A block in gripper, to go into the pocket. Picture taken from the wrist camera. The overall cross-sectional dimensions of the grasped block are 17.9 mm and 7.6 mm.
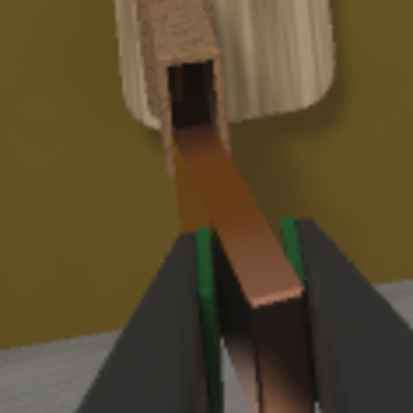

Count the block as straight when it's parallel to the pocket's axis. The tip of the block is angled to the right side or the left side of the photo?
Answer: It is angled to the left side.
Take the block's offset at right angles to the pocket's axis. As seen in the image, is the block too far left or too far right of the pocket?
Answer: Too far left
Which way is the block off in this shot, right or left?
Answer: It's off to the left.
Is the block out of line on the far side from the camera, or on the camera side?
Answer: On the far side from the camera, 7.1 mm.
